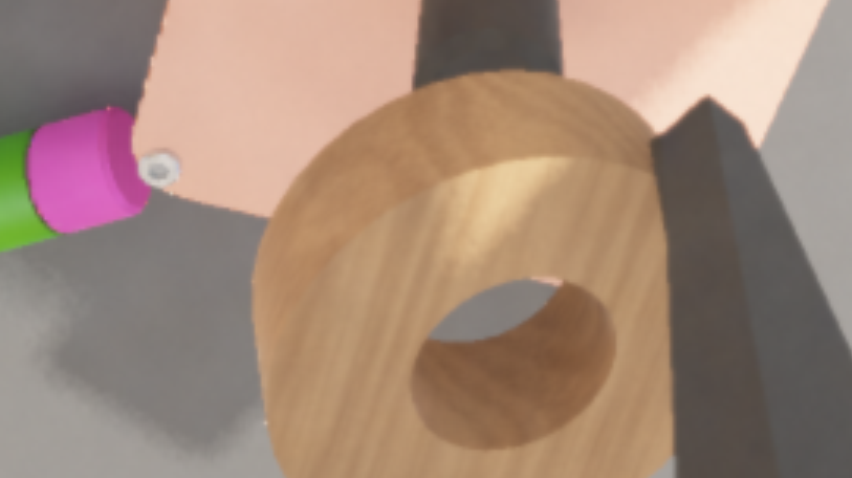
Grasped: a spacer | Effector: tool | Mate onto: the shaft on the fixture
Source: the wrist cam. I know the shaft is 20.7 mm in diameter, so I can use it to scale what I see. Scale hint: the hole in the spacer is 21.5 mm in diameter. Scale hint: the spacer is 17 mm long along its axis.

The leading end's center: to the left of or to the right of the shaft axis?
left
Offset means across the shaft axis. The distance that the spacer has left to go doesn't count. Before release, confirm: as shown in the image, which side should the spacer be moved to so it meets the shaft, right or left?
Right
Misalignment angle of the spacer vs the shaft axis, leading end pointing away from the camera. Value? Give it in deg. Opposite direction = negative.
1
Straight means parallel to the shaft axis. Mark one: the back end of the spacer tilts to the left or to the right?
right
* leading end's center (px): [479, 263]
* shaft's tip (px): [488, 104]
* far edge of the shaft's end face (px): [488, 157]
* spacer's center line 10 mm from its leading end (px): [500, 322]
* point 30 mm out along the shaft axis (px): [487, 253]
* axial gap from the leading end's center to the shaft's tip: 30.9 mm
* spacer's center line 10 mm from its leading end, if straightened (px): [478, 326]
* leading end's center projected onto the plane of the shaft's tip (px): [482, 109]
